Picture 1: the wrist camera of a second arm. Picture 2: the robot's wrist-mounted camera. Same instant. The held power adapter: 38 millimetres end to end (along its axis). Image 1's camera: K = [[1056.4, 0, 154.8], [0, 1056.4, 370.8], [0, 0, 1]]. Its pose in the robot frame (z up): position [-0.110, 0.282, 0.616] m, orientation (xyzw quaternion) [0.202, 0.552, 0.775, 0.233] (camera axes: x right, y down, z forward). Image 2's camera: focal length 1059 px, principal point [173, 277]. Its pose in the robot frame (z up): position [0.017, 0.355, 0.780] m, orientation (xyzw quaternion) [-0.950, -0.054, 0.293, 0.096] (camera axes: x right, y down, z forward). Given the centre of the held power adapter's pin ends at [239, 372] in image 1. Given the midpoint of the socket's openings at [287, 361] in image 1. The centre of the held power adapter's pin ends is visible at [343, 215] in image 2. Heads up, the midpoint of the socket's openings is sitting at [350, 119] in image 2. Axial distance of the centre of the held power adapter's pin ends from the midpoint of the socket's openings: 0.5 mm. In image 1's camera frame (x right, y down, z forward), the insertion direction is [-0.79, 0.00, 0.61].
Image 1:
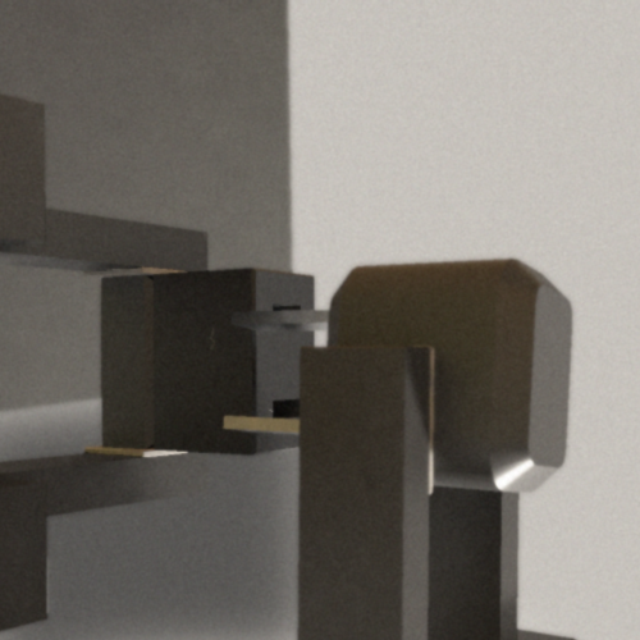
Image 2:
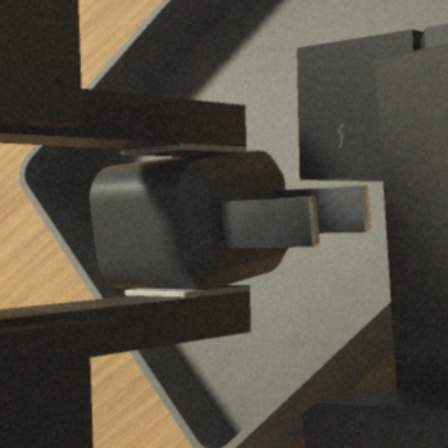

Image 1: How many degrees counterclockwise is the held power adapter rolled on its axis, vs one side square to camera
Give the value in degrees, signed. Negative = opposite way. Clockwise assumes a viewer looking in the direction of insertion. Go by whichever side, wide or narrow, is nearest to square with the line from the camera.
-6

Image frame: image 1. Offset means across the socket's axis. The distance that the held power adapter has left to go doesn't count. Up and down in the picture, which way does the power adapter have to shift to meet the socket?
Up

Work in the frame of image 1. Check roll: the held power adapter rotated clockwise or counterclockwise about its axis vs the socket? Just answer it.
Clockwise

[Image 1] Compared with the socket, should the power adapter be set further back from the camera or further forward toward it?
Further back

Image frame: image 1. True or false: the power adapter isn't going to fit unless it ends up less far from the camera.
False

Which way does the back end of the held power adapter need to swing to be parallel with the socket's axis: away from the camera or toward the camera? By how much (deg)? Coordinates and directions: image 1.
0°

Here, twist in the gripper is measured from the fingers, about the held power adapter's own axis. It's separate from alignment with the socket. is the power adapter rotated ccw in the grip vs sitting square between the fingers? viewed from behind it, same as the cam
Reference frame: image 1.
no
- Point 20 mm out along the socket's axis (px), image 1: [429, 360]
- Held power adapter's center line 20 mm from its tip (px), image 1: [389, 375]
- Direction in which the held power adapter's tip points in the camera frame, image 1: [-0.79, -0.02, 0.61]
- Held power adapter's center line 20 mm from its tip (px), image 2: [224, 218]
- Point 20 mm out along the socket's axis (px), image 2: [232, 131]
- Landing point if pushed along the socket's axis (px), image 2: [346, 214]
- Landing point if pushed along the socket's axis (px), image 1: [235, 372]

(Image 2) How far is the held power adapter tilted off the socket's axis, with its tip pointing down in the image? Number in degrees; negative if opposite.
0

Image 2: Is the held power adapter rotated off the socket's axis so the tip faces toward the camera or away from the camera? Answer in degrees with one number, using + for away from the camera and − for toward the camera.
1
